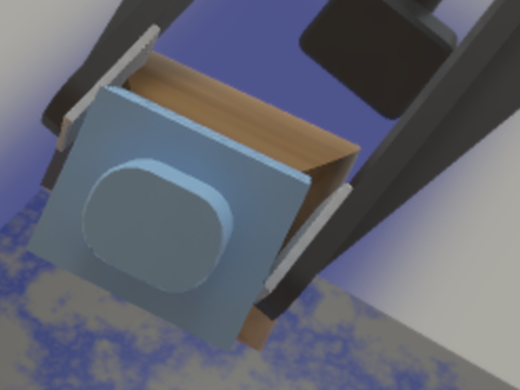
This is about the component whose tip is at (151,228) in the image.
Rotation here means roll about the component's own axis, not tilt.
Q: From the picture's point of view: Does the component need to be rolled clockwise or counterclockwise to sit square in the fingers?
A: clockwise
